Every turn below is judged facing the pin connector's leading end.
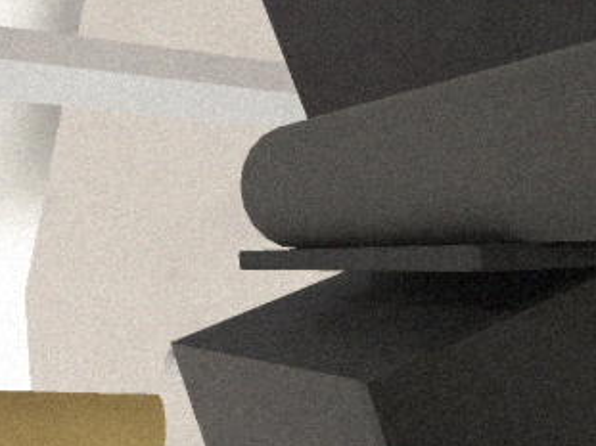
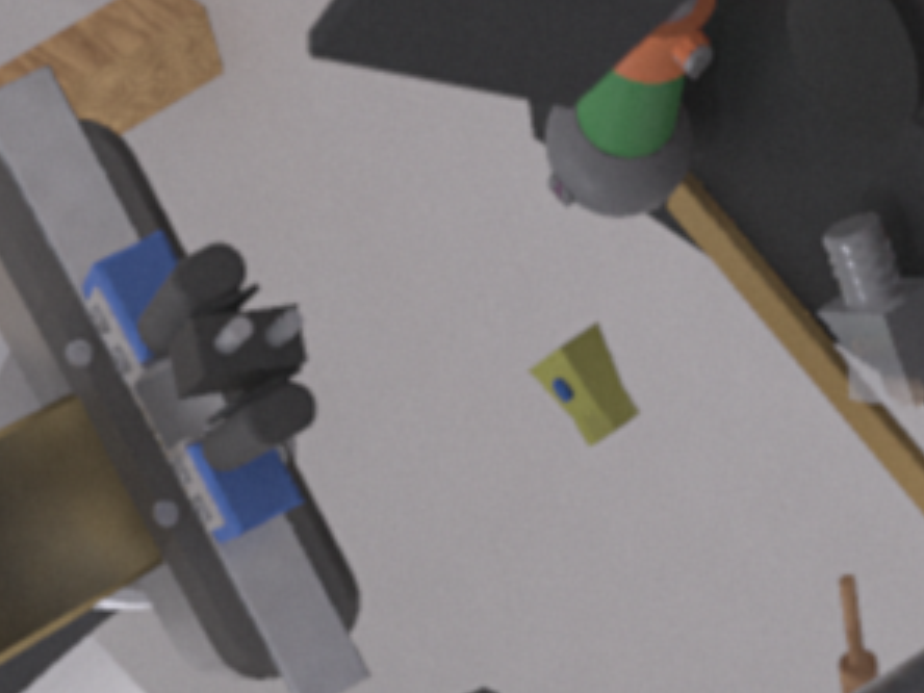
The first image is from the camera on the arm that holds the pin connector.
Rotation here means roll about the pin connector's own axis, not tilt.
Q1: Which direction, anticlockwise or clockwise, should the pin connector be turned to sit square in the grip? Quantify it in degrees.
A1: 18° anticlockwise

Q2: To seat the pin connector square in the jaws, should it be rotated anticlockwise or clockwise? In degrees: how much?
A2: 18° anticlockwise

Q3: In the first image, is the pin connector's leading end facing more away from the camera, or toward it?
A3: Away

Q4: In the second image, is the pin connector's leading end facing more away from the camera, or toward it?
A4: Toward
